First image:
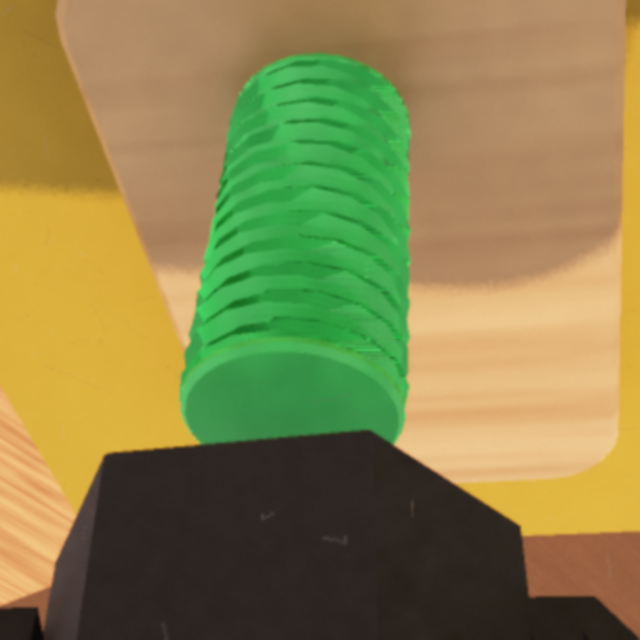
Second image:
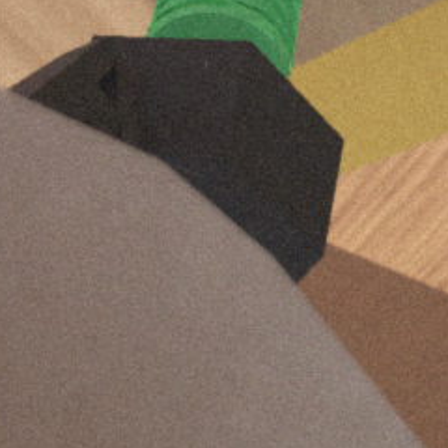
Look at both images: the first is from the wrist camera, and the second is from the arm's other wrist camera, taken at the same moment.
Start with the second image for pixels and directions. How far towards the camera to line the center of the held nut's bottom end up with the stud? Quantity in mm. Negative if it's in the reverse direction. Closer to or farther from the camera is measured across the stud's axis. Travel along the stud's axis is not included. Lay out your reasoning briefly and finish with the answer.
The second image: leading end at (195, 128), stud at (214, 67)
The first image: leading end at (283, 539), stud at (292, 419)
Let g be the gap along the axis, d the offset away from the second image's camera, and s the offset to the right in the second image
s ≈ -0.6 mm
In the second image it looks 6.2 mm out along the axis: 0.68 g + 0.73 d = 6.2
In the first image it looks 0.2 mm across the axis (right is positive): 0.83 d + 0.56 s = 0.2
Solving: g = 8.4 mm, d = 0.6 mm
So: 0.6
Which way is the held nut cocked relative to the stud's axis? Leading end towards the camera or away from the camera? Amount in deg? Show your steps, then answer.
If it were straight, the held nut would be seen about 46° from end-on
It's seen about 52° from end-on
Its rear end leans 52 - 46 = 6° away from the camera, so its leading end points towards the camera
So: 6° towards
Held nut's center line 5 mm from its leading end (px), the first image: (280, 619)
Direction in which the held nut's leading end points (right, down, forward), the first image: [-0.01, -0.75, 0.66]
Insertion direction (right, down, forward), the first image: [0.04, -0.68, 0.73]
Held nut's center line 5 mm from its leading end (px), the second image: (183, 167)
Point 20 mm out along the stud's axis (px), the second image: (181, 213)
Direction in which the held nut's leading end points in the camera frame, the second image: [0.22, -0.77, 0.60]
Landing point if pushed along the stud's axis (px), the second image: (208, 70)
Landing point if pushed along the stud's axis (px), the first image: (294, 426)
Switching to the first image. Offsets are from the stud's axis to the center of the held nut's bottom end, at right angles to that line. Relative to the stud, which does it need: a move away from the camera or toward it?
toward
